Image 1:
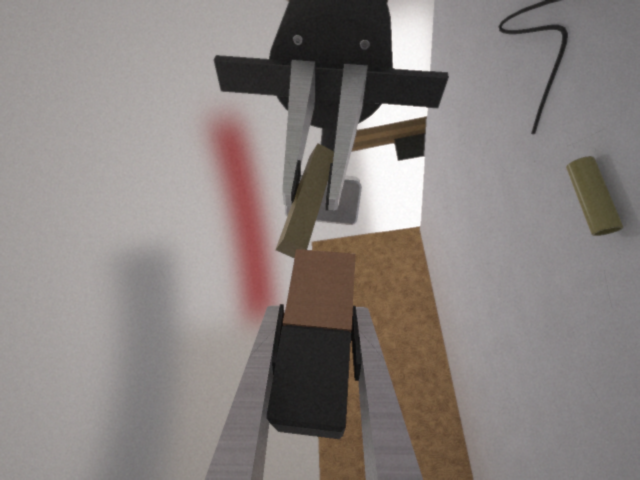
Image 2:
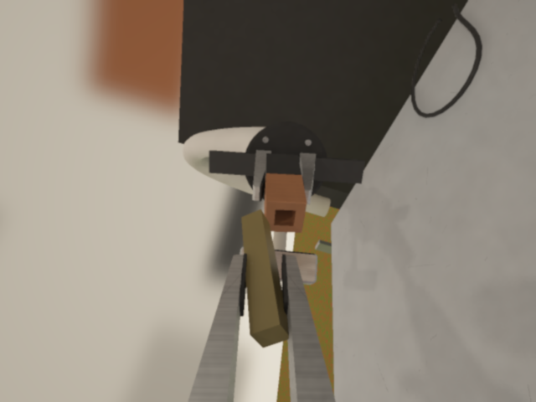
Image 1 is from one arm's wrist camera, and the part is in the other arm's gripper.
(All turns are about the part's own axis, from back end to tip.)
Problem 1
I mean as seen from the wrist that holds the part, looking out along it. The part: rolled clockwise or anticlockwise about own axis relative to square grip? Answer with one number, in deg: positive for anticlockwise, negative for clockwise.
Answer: 24

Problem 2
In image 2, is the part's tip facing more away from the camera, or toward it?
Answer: away

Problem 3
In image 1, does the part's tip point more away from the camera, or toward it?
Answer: toward

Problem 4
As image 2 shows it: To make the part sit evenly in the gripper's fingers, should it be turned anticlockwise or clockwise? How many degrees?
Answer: 24 deg clockwise

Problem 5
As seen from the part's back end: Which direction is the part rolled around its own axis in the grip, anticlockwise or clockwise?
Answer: anticlockwise
